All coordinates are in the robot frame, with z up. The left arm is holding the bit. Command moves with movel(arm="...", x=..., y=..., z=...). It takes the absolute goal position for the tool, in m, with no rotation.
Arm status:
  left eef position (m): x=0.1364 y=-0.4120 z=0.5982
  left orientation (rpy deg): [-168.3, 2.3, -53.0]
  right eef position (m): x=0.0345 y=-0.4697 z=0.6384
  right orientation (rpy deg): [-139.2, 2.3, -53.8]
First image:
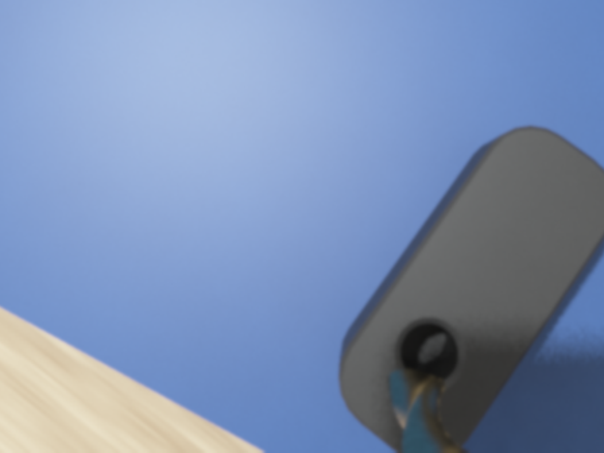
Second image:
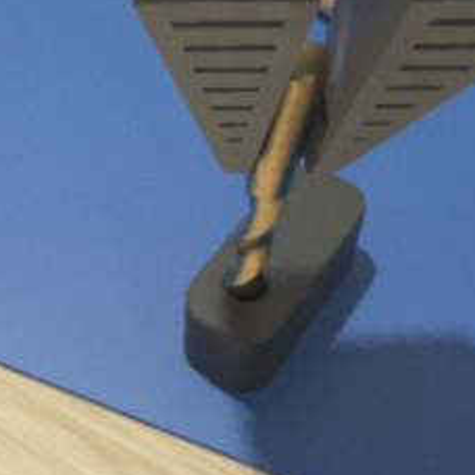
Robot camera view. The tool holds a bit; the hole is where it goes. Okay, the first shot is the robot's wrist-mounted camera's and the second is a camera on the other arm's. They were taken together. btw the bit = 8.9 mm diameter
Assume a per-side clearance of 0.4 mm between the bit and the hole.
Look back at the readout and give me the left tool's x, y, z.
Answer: x=0.1364 y=-0.4120 z=0.5982

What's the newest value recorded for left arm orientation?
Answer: [-168.3, 2.3, -53.0]

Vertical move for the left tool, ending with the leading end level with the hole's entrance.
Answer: movel(arm="left", x=0.1364, y=-0.4120, z=0.5943)

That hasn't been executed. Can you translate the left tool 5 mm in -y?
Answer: movel(arm="left", x=0.1364, y=-0.4170, z=0.5982)
